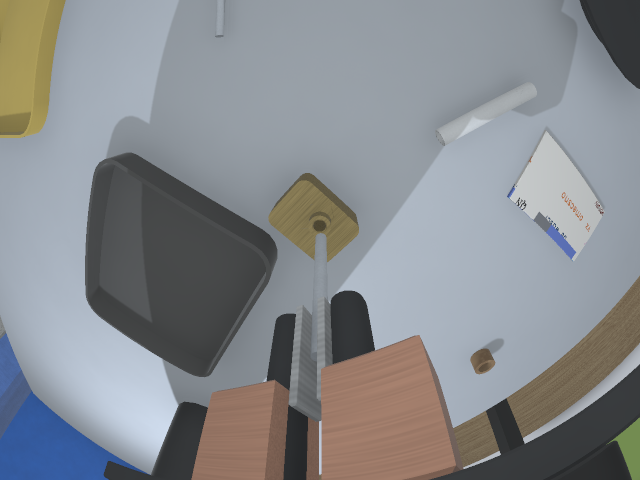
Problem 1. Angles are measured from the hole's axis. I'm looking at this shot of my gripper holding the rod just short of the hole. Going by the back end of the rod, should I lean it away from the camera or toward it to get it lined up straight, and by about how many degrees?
Toward the camera, 4°
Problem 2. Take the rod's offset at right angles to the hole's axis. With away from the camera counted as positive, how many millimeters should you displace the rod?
0.7 mm
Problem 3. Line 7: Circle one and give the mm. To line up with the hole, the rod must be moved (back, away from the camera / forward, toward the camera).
Back, away from the camera, 0.7 mm
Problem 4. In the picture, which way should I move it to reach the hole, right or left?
left
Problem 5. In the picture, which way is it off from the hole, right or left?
right
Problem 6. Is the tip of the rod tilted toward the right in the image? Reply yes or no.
no
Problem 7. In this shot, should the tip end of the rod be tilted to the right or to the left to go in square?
It should be tilted to the right.
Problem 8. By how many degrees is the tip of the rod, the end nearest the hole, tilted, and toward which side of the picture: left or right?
3° to the left
